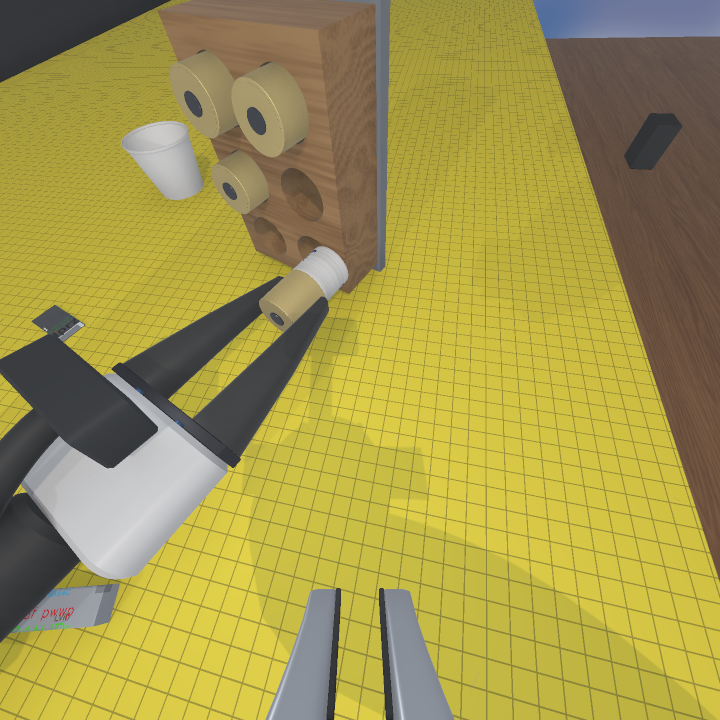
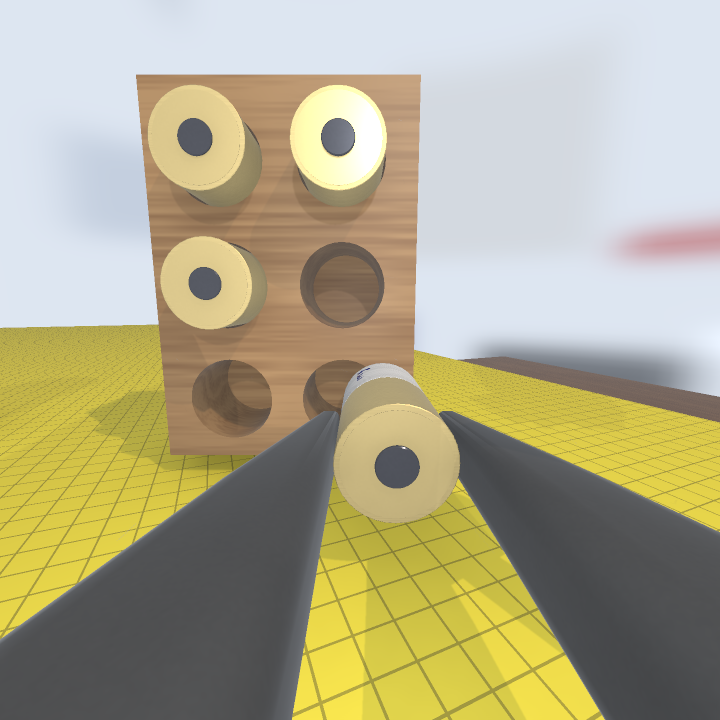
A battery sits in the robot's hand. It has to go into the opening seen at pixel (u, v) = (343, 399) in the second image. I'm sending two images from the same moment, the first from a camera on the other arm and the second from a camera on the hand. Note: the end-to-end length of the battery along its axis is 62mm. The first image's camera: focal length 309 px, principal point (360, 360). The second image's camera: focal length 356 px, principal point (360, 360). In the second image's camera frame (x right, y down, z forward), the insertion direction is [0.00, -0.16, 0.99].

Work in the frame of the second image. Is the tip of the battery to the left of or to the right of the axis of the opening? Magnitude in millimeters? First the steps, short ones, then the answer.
Leading end at (382, 400), opening at (343, 399)
Gap along the axis ≈ 1.7 mm
Pushed straight in, it lands at (382, 399)
Its miss has a component of 38.9 px to the right
Scale that way ≈ 2.32 px/mm
Offset = 38.9 / 2.32 = 16.8 mm
So: right, 16.8 mm
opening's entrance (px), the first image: (315, 256)
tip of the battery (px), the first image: (330, 265)
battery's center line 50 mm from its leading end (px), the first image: (288, 308)
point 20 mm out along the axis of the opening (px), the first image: (298, 271)
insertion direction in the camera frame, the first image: [0.56, -0.72, 0.41]
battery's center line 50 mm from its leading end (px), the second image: (392, 448)
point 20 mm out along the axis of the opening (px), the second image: (340, 413)
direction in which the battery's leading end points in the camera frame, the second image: [0.00, -0.16, 0.99]
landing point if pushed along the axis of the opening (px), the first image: (332, 264)
